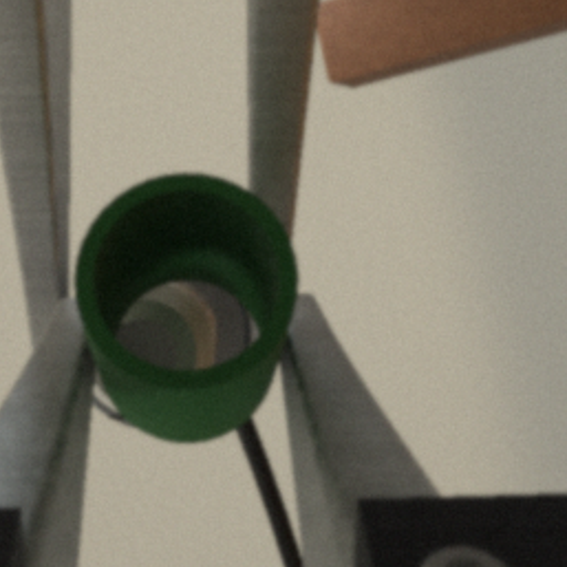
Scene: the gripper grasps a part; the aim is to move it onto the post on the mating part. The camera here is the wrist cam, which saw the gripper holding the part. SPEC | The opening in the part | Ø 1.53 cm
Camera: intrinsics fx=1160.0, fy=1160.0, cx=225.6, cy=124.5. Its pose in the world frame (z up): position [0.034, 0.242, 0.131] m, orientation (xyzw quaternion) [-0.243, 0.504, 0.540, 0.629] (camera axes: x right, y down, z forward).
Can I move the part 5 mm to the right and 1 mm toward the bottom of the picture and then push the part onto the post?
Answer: Not yet. That move goes the wrong way. Tilt the part's tail end 3 degrees to the left and 19 degrees toward the bottom of the picture, pivoting on its leading end. Move the part 5 mm to the left and 1 mm toward the bottom of the picture. Then push it straight on.

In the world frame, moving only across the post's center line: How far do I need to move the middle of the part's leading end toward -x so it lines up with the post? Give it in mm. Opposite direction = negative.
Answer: 0

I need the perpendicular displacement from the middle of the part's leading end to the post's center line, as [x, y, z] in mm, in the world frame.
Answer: [0.0, -1.9, 4.7]

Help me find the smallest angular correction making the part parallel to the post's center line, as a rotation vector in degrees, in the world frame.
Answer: [-5, 9, -17]

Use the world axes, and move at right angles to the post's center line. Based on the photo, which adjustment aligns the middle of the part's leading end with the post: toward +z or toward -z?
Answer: +z

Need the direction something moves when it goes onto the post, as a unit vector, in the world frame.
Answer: [0.29, 0.88, 0.37]

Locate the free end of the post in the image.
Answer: (142,354)

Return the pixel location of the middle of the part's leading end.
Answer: (187,352)

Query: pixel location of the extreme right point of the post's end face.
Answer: (196,354)

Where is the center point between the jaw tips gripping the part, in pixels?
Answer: (187,318)

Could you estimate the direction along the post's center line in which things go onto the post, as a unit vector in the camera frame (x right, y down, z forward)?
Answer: [0.03, 0.08, 1.00]

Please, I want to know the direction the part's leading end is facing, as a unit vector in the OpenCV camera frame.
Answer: [-0.03, 0.41, 0.91]

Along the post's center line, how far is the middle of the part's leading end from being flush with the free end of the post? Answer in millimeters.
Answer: Can't tell exactly when looking along the axis: roughly 0 to 8 mm. A look from the side would settle it.

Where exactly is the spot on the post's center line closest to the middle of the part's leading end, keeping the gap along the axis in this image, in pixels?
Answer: (138,357)

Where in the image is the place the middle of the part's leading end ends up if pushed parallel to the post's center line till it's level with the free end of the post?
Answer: (189,349)
